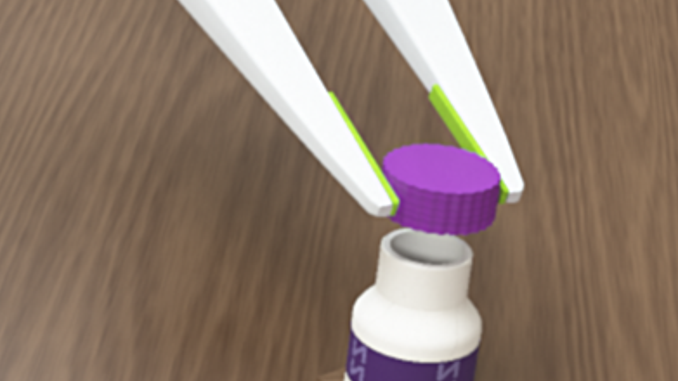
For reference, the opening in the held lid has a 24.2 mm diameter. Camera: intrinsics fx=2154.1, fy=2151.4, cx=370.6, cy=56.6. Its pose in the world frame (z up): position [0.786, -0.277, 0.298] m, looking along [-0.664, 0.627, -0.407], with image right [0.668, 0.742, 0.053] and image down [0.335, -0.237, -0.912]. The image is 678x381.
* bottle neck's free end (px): (427, 247)
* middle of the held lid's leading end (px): (436, 209)
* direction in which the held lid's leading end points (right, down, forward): [-0.11, 0.93, 0.35]
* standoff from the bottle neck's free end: 10.5 mm
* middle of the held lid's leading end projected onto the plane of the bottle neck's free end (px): (431, 248)
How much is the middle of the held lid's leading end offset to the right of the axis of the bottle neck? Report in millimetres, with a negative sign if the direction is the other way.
1.0
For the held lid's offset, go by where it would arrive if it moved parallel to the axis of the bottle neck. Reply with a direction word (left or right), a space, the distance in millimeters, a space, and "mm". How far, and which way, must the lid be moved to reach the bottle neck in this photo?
left 1.0 mm
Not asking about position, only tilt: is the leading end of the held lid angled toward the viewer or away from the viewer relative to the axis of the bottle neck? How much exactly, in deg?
0°
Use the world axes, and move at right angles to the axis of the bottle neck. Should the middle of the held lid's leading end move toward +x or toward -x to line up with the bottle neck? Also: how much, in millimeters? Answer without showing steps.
-x, 0.9 mm
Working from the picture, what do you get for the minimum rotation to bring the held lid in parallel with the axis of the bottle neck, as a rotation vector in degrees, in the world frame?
[0, 0, 0]
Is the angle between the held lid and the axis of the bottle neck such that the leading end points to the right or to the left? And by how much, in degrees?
0°
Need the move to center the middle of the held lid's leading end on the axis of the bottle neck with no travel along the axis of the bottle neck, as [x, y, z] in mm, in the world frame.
[-0.9, -0.6, 0.1]
